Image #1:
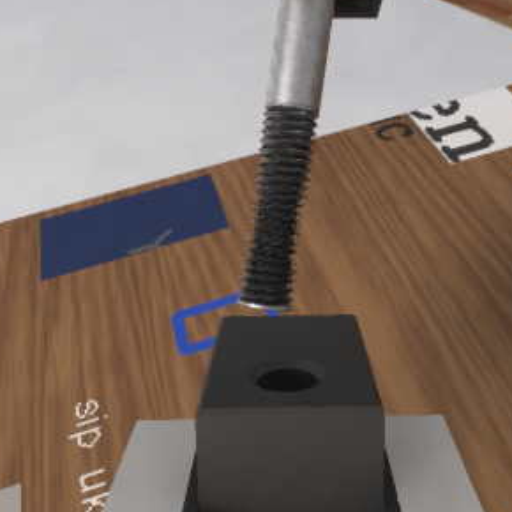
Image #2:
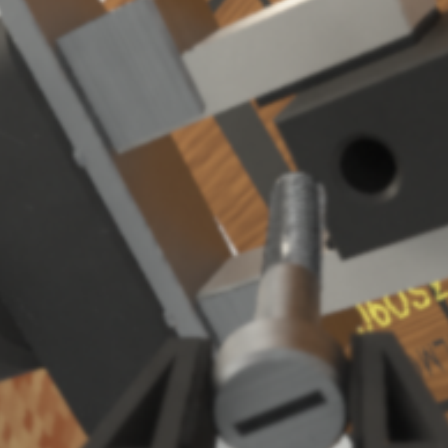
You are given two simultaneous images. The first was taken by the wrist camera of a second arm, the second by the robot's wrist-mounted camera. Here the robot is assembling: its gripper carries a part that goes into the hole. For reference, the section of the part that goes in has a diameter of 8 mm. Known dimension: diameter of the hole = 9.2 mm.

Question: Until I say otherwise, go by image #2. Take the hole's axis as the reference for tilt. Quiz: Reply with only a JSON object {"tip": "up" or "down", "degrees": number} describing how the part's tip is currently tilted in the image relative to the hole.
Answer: {"tip": "up", "degrees": 2.3}

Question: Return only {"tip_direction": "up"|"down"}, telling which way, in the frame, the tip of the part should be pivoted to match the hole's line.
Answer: {"tip_direction": "down"}

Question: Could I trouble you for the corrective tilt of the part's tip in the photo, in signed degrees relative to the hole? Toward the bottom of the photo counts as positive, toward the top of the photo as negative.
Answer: +2.3°

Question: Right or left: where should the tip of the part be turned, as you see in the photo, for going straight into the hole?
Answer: right

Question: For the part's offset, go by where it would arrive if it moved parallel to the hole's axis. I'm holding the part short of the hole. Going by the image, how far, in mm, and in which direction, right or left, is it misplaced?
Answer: 6.8 mm, left
